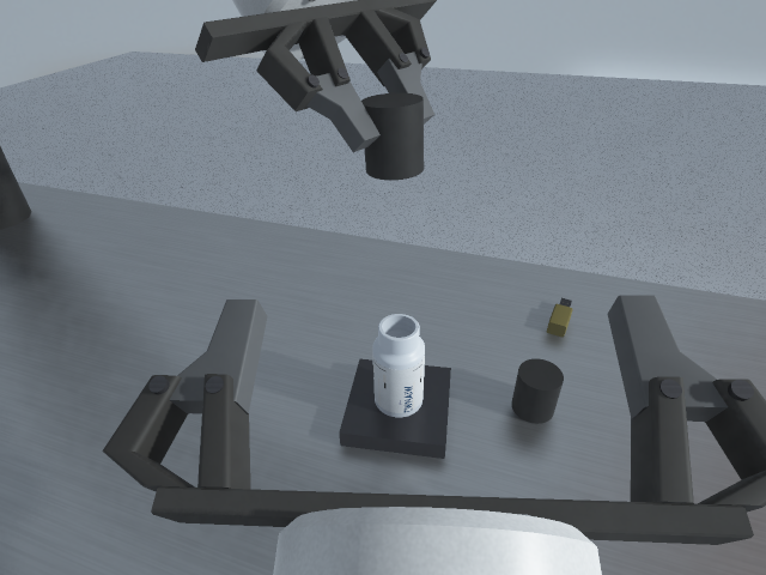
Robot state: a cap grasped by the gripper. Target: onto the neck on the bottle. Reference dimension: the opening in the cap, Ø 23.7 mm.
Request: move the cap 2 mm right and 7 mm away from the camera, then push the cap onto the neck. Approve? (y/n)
No. That move goes the wrong way. Tilt the cap's rear end 2° right and 3° toward the camera, pivoting on its lower end. Shift the cap 2 mm right and 7 mm toward the camera. Then guide it straight on.
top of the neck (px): (398, 326)
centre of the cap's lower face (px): (395, 169)
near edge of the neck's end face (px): (398, 339)
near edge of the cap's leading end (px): (394, 180)
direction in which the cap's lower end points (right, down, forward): [0.06, 0.83, 0.56]
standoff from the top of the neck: 88 mm
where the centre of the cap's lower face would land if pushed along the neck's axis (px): (395, 318)
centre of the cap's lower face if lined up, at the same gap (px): (399, 175)
